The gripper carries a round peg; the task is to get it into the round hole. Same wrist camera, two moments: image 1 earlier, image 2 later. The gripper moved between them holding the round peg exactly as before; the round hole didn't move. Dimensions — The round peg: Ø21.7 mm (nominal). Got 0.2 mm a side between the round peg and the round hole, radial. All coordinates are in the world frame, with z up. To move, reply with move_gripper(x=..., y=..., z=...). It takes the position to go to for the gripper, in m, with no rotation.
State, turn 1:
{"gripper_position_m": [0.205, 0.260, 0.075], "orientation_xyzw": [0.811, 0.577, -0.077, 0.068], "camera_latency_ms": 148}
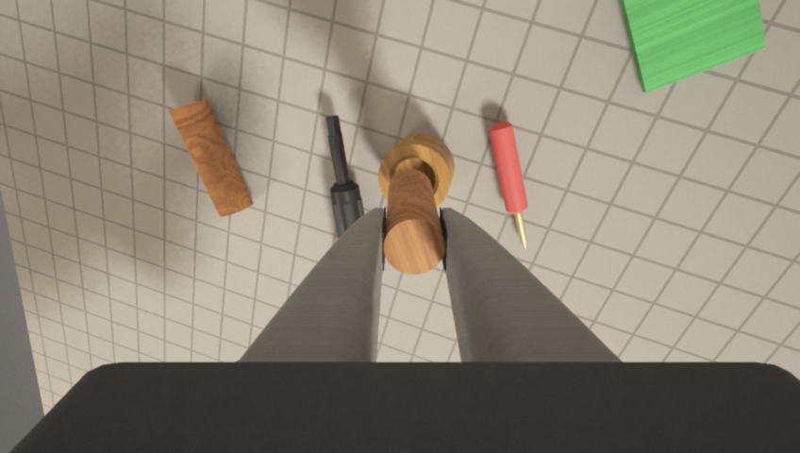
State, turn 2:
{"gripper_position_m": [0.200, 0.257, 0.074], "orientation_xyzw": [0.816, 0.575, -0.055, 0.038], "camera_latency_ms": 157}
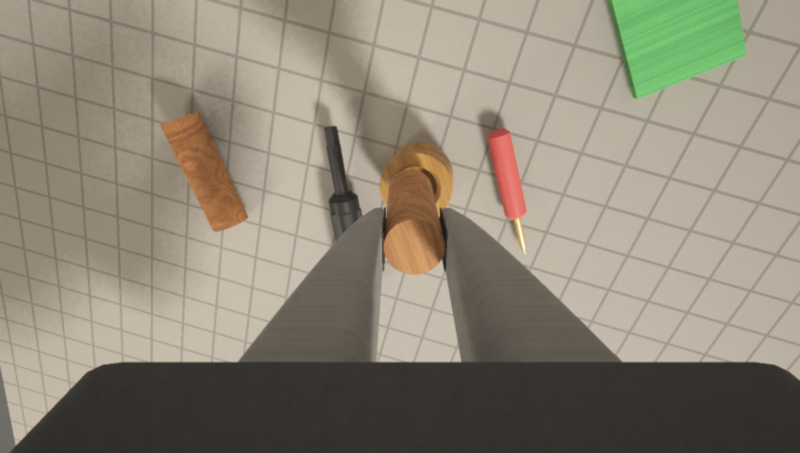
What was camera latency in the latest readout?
157 ms

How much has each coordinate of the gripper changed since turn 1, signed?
[-0.005, -0.003, -0.001]
